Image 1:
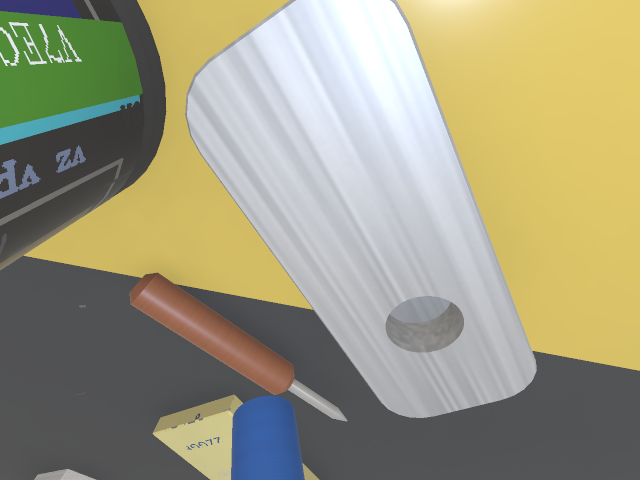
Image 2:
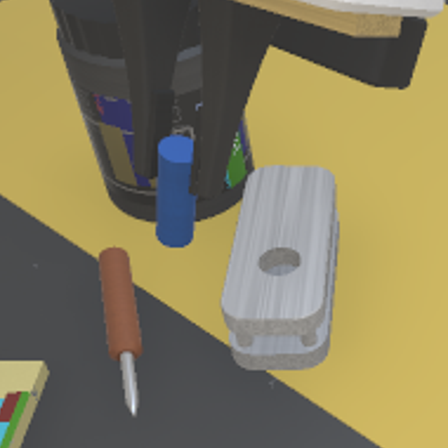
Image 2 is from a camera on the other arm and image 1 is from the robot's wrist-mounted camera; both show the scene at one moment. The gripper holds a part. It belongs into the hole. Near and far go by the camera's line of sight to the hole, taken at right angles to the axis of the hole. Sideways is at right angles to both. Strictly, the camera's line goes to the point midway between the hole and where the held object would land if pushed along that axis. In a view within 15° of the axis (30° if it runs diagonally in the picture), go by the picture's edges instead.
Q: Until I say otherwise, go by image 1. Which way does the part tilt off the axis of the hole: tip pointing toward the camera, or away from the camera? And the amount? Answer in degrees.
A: away, 1 degree
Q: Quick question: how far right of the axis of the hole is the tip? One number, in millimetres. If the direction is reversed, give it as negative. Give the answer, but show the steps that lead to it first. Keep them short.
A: Tip at (264, 416), hole at (424, 325)
Gap along the axis ≈ 9.8 mm
Pushed straight in, it lands at (274, 369)
Its miss has a component of 147.9 px left
Scale that way ≈ 5.38 px/mm
Offset = 147.9 / 5.38 = 27.5 mm
Answer: -27.5
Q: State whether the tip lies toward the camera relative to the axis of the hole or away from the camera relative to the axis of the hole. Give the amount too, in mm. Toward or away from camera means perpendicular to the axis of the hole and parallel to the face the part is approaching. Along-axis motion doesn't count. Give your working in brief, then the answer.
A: Image 1: tip at (264, 416), hole at (424, 325)
Image 2: tip at (174, 234), hole at (279, 261)
Let g be the gap along the axis, d the offset away from image 1's camera, and s the offset to the right in image 1
s ≈ -27.5 mm
In image 1 it looks 9.9 mm out along the axis: 0.71 g + 0.67 d + 0.22 s = 9.9
In image 2 it looks 12.4 mm out along the axis: 0.74 g - 0.51 d - 0.43 s = 12.4
Solving: g = 9.9 mm, d = 13.3 mm
Answer: away, 13.3 mm
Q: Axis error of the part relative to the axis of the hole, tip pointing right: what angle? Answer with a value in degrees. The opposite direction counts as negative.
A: -16
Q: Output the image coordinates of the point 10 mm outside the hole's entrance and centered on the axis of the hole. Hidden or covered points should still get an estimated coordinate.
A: (437, 374)
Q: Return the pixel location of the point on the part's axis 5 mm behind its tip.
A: (265, 445)
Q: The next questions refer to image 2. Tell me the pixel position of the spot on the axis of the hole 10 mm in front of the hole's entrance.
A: (276, 237)
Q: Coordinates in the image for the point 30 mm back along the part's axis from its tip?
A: (178, 165)
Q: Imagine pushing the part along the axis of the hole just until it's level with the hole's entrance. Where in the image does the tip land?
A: (181, 258)
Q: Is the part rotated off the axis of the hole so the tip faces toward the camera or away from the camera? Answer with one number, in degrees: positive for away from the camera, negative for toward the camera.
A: +11
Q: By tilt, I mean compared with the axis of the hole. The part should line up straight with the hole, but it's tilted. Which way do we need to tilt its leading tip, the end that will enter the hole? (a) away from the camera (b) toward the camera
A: b
